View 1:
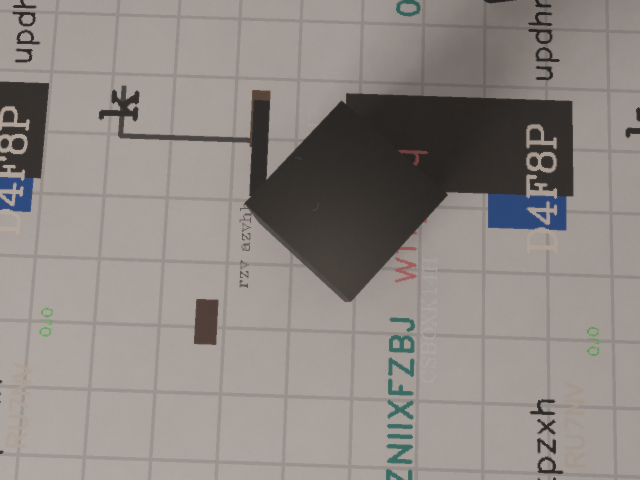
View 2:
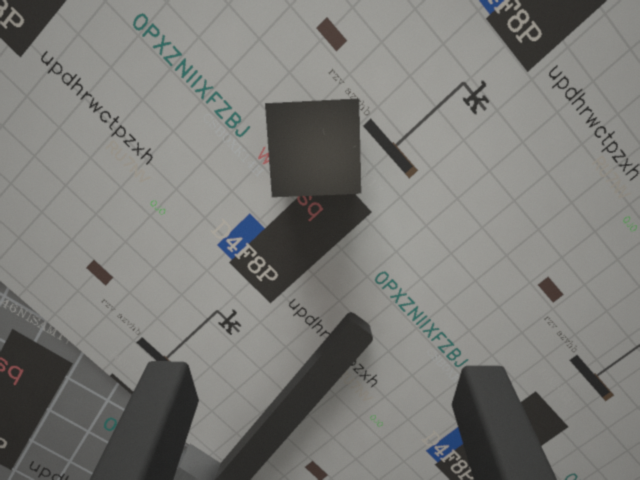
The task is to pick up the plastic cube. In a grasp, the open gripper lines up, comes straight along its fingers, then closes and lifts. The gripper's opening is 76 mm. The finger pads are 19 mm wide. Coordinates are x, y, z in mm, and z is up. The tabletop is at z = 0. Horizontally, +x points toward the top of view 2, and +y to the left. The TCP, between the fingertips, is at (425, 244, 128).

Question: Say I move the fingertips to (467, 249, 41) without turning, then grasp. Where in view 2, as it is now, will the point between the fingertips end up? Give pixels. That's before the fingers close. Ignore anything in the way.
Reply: (318, 204)

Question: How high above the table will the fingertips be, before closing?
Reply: 41 mm

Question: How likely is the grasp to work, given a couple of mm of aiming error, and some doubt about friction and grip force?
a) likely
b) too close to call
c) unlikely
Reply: b

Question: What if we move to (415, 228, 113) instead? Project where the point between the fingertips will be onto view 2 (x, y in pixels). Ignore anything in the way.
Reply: (374, 385)

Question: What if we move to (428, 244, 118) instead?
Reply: (324, 359)

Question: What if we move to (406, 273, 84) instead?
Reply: (257, 363)

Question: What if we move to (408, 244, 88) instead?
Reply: (325, 365)

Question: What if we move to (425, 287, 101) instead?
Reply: (207, 339)

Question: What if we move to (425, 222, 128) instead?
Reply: (400, 385)

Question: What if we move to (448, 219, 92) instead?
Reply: (393, 271)
